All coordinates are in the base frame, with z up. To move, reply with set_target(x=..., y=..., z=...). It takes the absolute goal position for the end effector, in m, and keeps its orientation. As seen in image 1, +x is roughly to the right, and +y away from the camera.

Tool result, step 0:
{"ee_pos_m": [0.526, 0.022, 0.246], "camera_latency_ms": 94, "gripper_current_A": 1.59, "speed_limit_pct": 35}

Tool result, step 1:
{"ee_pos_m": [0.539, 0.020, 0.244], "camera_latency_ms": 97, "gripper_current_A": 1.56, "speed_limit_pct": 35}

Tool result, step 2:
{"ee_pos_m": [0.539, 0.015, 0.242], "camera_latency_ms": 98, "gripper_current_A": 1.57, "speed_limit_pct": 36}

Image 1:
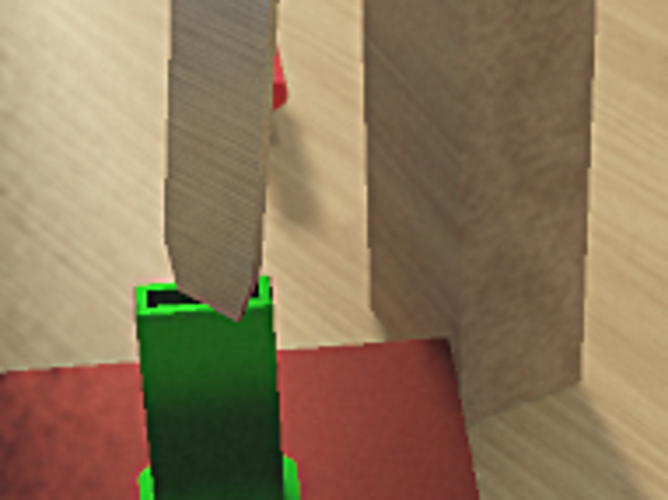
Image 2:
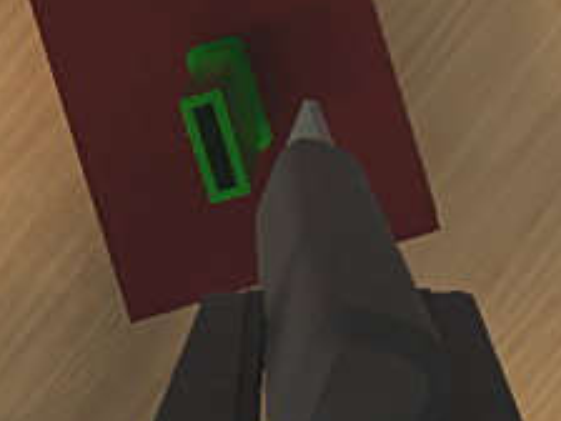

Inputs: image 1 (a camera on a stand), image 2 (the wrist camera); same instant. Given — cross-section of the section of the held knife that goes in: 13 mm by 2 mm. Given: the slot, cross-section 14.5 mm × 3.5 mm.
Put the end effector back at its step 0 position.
set_target(x=0.526, y=0.022, z=0.246)
